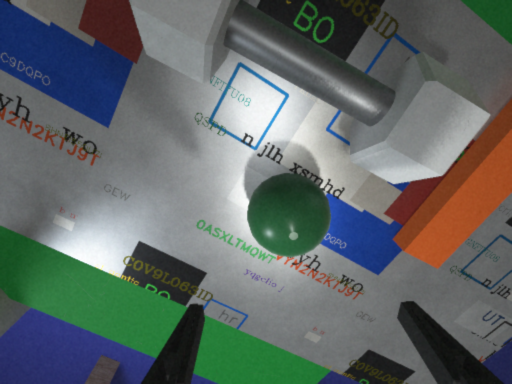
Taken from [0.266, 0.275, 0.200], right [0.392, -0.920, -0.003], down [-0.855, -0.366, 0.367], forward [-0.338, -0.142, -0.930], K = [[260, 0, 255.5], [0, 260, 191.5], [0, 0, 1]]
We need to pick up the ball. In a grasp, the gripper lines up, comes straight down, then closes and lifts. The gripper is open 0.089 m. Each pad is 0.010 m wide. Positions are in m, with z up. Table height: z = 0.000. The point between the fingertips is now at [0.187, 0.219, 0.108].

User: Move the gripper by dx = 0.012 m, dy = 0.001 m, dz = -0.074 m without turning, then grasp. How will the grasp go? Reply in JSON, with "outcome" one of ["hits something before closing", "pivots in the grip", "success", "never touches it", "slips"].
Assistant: {"outcome": "success"}

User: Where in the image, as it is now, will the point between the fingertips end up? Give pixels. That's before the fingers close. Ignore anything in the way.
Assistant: [290, 215]
